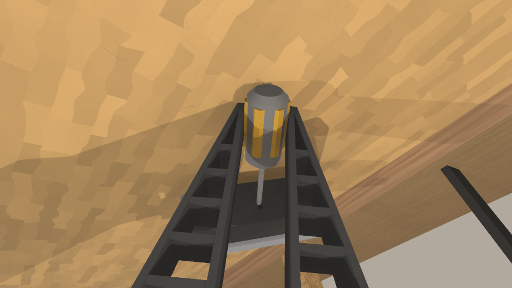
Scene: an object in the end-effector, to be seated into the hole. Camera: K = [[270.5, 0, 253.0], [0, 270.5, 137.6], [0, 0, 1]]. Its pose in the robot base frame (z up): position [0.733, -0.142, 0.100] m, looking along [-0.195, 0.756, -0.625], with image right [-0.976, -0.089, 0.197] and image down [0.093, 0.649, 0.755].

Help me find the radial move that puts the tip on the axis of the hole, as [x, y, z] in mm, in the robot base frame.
[-0.7, 0.0, 2.0]
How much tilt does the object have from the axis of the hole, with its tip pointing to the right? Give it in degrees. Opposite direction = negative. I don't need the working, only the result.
+5
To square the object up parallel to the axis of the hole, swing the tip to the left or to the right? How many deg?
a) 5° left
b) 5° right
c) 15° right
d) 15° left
a
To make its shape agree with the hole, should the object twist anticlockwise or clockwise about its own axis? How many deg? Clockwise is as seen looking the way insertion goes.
Can't tell exactly from this view: somewhere between 23° clockwise and 27° anticlockwise. A closer look or another angle would help.
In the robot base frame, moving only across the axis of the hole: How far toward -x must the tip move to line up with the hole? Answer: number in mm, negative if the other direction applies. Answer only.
+0.7
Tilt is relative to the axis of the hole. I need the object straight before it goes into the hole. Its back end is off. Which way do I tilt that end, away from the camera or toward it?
Toward the camera.
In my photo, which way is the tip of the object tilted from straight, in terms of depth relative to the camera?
Toward the camera
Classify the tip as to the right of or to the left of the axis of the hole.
left
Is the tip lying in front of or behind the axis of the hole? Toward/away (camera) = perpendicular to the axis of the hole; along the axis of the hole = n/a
behind
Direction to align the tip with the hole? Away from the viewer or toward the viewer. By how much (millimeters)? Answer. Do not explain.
1.6 mm toward
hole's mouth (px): (260, 206)
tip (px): (258, 203)
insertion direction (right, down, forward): [-0.09, 0.65, 0.76]
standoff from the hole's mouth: 0.5 mm
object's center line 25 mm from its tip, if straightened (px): (263, 181)
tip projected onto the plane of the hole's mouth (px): (258, 203)
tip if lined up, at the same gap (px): (260, 206)
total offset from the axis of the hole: 2.1 mm
